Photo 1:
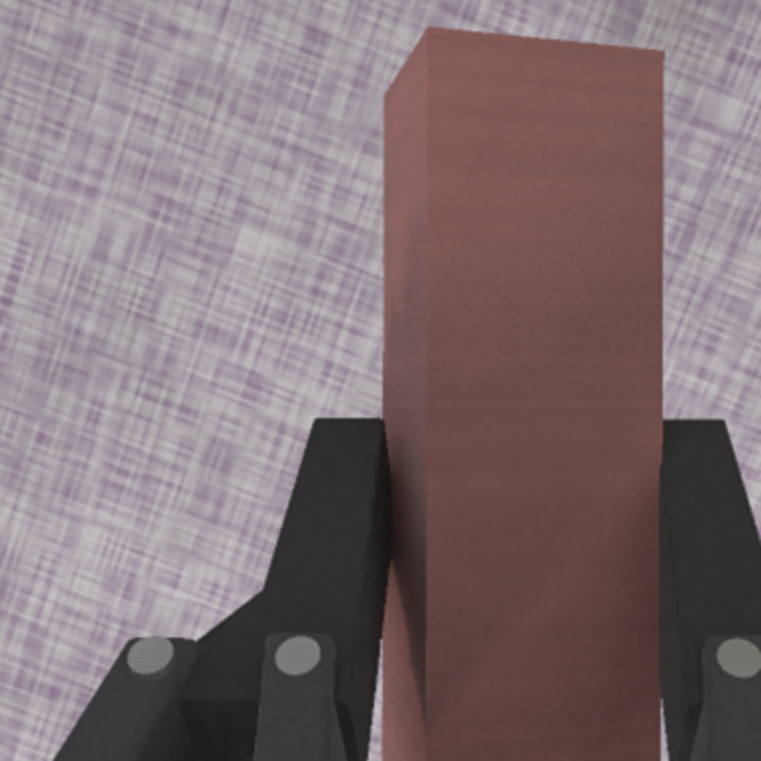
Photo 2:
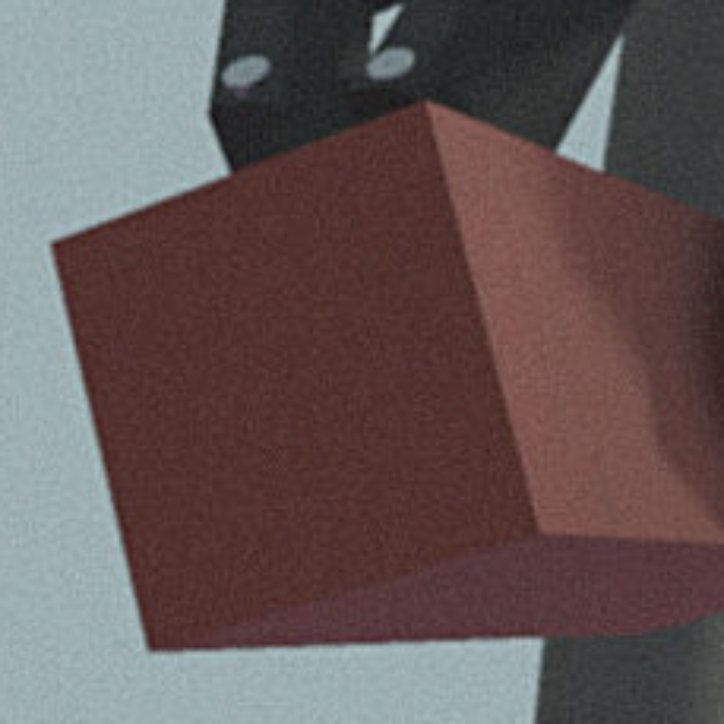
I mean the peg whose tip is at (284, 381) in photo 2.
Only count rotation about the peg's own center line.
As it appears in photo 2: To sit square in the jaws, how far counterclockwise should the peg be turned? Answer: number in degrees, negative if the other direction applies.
-17
